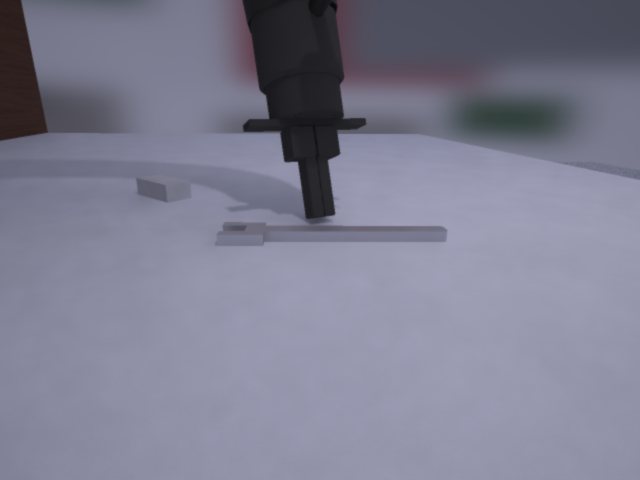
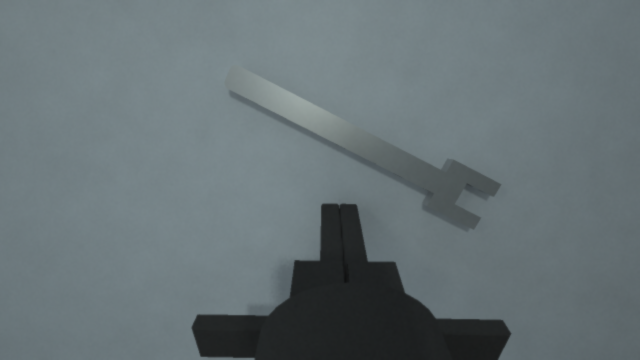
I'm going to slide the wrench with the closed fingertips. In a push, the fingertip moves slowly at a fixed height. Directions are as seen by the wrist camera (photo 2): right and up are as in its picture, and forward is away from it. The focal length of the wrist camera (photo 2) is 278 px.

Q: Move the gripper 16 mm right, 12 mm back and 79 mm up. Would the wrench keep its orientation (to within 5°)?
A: No.

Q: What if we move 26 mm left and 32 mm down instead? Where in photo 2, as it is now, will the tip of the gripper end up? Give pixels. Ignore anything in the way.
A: (295, 267)

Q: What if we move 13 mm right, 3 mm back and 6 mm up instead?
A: (361, 204)
